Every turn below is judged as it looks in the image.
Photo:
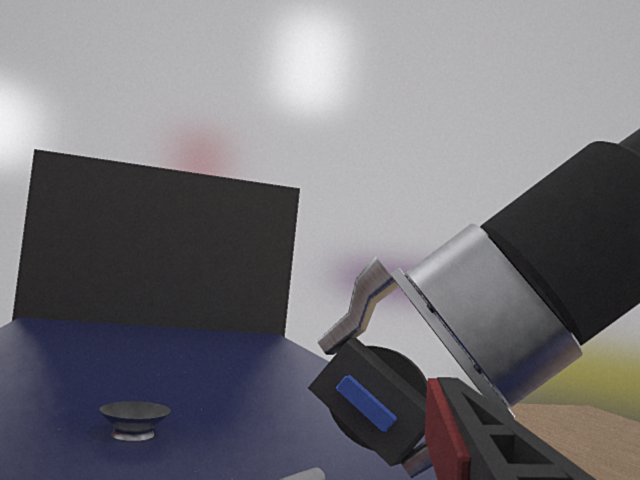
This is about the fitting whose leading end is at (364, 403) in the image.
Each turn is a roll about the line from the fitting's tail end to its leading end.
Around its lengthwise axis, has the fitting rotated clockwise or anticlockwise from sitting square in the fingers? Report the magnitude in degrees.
anticlockwise, 13 degrees
